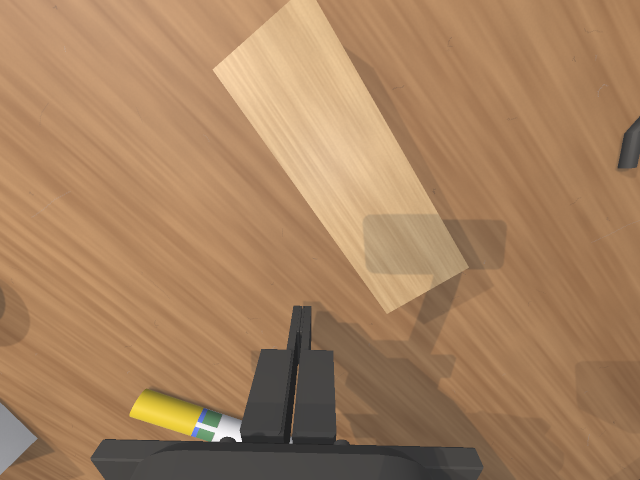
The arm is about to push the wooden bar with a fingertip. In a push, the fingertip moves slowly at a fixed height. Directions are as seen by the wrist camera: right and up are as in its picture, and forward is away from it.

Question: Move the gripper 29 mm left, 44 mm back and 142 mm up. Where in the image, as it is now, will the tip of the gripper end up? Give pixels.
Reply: (222, 1)

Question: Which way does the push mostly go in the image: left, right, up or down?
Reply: up

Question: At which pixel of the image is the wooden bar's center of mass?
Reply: (351, 177)

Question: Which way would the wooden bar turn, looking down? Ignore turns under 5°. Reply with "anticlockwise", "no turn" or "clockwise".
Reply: clockwise

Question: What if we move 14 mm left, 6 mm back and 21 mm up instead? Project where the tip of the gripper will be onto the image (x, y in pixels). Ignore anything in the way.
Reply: (275, 286)

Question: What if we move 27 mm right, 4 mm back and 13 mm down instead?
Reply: (350, 348)

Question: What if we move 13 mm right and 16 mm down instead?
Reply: (326, 349)

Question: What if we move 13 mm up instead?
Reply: (302, 298)
